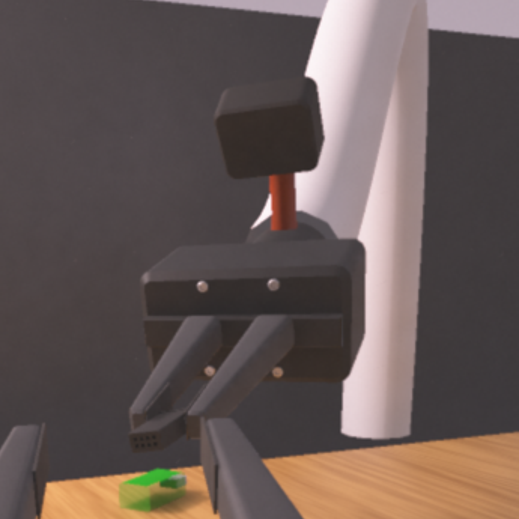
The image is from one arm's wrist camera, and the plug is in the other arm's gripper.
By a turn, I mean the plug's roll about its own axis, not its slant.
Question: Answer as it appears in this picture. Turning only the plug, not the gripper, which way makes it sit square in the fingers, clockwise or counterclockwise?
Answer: clockwise
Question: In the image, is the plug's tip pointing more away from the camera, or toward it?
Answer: toward
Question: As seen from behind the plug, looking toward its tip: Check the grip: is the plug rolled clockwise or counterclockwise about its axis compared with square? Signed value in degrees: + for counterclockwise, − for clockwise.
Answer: -10
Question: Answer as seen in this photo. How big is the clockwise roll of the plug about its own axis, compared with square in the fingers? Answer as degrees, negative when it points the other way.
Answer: -10
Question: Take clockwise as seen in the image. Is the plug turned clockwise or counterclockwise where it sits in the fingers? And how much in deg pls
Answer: 10° counterclockwise
